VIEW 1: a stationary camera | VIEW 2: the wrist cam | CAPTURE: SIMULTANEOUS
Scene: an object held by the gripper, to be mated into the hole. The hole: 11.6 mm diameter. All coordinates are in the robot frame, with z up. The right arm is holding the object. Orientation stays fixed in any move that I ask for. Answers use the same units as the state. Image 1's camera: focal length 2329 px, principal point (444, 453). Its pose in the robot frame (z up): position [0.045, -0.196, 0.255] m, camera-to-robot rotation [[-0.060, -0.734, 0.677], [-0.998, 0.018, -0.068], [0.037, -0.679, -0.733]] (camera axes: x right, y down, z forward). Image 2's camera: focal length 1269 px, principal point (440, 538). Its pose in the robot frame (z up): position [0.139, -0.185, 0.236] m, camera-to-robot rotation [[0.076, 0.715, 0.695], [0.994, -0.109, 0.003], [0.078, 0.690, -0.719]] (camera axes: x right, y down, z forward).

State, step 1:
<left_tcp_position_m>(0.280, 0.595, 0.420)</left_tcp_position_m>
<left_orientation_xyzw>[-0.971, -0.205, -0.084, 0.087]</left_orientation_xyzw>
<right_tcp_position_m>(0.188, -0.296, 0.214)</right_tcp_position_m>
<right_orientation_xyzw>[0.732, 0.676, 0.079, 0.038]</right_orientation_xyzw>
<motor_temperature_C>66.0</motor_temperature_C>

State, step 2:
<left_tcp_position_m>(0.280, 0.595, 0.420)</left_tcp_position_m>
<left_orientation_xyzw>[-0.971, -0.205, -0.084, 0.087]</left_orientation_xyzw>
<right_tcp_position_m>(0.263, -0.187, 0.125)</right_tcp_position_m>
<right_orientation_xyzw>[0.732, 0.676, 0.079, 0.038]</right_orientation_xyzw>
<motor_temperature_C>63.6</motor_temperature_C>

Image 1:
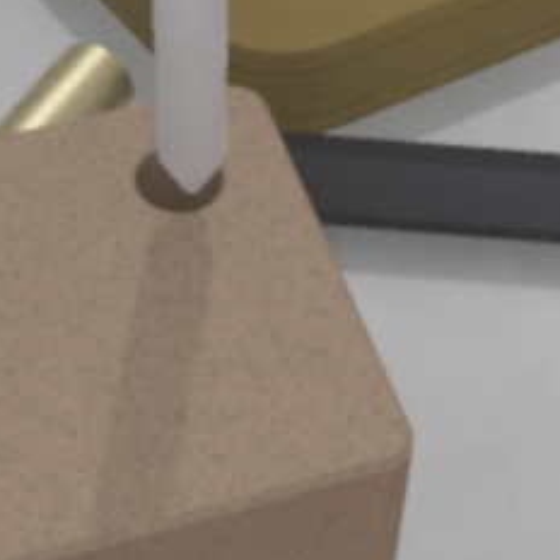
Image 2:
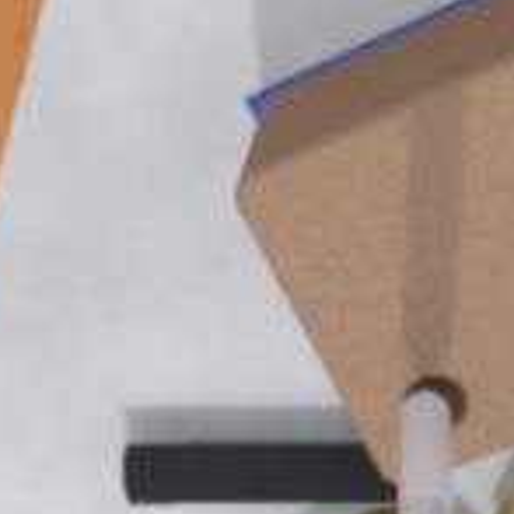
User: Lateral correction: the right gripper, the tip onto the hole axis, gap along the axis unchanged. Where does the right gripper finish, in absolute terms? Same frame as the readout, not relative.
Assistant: (0.266, -0.185, 0.125)
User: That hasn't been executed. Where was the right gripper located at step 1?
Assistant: (0.188, -0.296, 0.214)
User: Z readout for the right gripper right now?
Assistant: 0.125 m
